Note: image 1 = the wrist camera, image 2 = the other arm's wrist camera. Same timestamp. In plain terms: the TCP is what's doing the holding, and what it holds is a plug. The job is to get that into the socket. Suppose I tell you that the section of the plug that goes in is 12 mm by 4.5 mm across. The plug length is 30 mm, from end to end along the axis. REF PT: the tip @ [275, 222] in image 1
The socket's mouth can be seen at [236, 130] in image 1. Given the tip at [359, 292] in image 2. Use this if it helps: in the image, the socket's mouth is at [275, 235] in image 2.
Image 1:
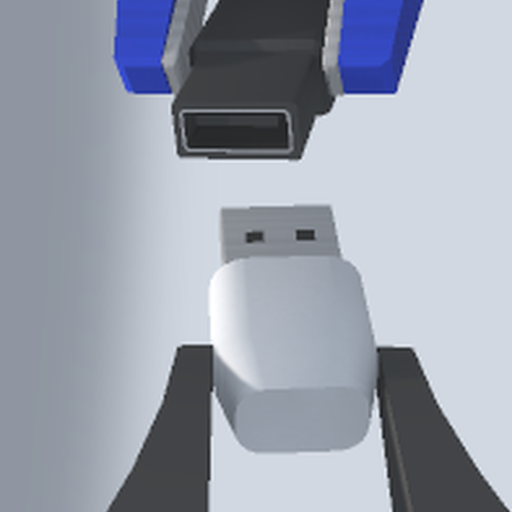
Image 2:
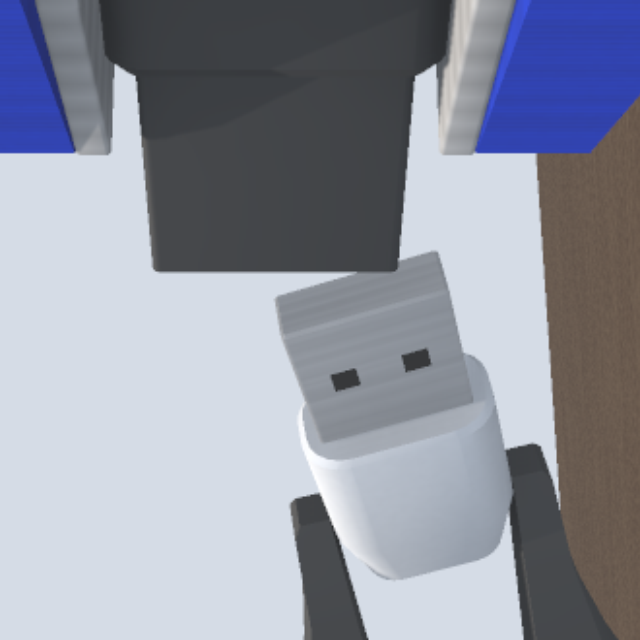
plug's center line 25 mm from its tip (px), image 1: [297, 382]
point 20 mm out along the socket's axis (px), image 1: [192, 223]
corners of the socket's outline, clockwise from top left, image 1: [181, 111], [287, 112], [290, 150], [186, 148]
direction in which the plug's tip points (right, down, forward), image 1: [-0.06, -0.40, 0.92]
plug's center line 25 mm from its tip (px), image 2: [422, 504]
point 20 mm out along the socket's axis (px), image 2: [275, 462]
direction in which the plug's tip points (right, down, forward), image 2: [-0.26, -0.56, -0.79]
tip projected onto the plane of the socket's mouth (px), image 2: [366, 177]
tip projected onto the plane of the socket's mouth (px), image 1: [291, 179]

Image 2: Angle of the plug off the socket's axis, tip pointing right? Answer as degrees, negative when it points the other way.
-15.1

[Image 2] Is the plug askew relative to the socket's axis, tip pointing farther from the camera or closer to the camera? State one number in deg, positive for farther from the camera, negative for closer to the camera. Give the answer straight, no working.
-5.1

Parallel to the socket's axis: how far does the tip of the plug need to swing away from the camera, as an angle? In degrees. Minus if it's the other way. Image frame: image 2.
5.1

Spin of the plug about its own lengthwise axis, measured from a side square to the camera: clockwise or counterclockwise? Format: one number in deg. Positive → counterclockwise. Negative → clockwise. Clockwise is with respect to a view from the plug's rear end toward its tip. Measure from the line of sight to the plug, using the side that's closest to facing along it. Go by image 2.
2.5

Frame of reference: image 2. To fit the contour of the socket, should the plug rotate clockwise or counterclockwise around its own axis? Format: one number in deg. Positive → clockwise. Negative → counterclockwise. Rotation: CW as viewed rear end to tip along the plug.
-6.3

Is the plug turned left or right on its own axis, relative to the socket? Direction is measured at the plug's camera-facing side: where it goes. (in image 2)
right

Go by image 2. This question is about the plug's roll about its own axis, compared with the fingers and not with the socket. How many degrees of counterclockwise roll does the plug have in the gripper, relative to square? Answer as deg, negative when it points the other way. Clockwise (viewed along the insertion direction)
0.4

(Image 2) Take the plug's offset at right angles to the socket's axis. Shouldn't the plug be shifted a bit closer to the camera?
Yes

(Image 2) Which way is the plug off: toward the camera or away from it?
Away from the camera, 6.3 mm.

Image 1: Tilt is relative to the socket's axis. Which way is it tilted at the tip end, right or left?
left

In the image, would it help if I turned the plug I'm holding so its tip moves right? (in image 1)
Yes

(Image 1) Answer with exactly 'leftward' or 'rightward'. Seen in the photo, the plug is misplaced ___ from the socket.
rightward

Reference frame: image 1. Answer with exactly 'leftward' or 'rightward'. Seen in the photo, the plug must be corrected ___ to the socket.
leftward
